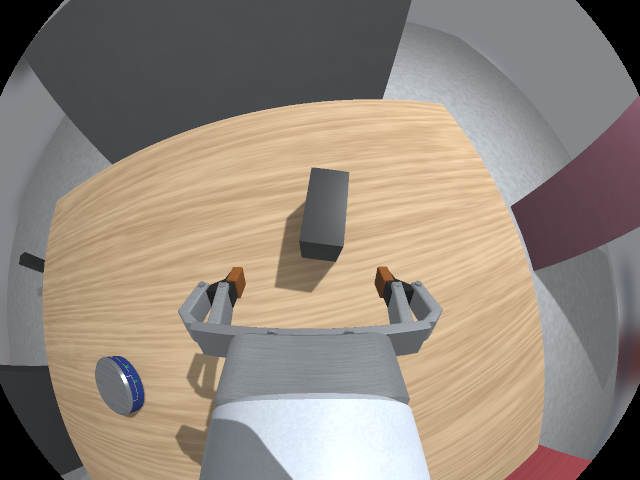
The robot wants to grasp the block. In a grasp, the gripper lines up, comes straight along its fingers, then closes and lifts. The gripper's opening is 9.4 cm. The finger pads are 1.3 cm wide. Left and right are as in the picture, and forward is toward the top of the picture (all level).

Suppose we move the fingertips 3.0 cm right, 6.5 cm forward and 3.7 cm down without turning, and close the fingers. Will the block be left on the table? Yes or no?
No

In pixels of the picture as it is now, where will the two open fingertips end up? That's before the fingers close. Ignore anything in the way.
(293, 214) and (389, 216)
